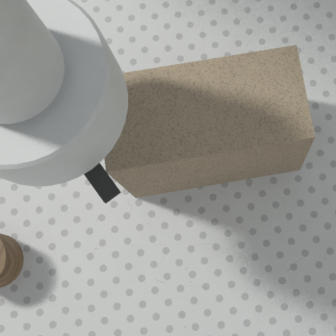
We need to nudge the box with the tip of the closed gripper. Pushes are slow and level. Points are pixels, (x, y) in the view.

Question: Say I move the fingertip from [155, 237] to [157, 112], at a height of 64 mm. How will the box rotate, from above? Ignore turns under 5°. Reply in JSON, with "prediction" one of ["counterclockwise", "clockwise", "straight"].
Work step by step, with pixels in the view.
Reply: In the view, it goes mostly up.
The center of mass is at [208, 128]. Projected to the push's height, it's at [206, 123].
The push's line passes left of the center of mass.
Pushing up, left of the center of mass, turns it clockwise.
Answer: {"prediction": "clockwise"}
